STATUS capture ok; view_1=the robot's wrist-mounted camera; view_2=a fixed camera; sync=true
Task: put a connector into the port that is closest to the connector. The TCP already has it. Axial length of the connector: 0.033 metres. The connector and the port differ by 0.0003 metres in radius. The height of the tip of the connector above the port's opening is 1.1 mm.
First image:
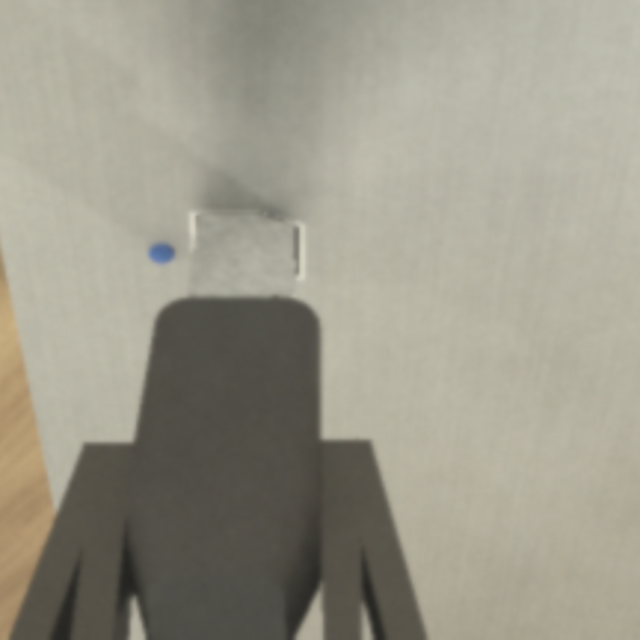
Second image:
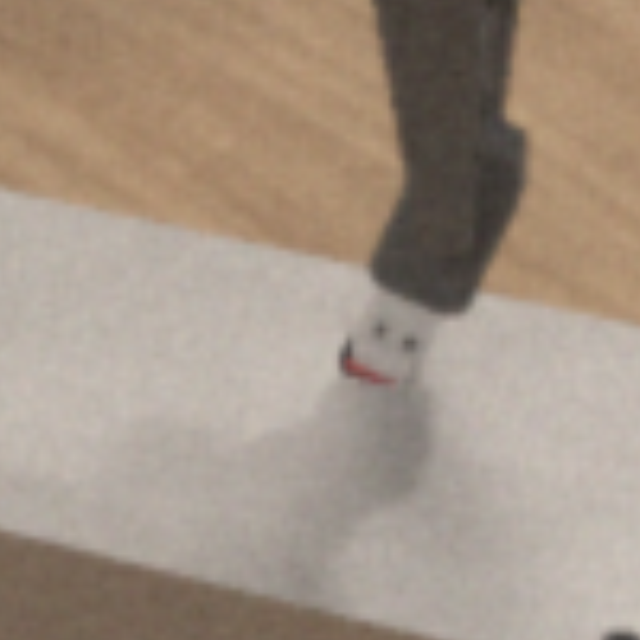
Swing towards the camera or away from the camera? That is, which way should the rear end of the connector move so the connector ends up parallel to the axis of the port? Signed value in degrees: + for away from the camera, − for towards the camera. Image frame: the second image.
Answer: 2
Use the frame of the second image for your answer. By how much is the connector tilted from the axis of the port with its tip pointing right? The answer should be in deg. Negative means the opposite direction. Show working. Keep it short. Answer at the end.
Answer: Tip at (384, 357)
30 mm back along its center line: (479, 156)
If it were straight, that would be at (407, 135)
The difference has a component of 73.0 px right
At about 9.39 px/mm, that's 73.0 / 9.39 = 7.8 mm
Its rear end leans asin(7.8 / 30) = 15° that way, so its tip points left
Final answer: -15
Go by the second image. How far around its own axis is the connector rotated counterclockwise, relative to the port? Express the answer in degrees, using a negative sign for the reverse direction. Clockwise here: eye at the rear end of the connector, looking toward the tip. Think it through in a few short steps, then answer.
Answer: Across its tip, its midline runs from (351, 342) to (417, 371)
Matched to the port, that would run from (351, 342) to (417, 372)
So it's rolled about 1° counterclockwise
Final answer: 1
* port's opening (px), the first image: (248, 251)
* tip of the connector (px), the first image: (248, 255)
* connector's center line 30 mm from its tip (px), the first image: (221, 575)
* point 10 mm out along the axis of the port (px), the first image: (243, 361)
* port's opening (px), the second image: (375, 363)
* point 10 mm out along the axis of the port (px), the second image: (383, 291)
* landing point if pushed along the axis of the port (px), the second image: (383, 365)
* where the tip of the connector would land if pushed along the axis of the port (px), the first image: (248, 243)
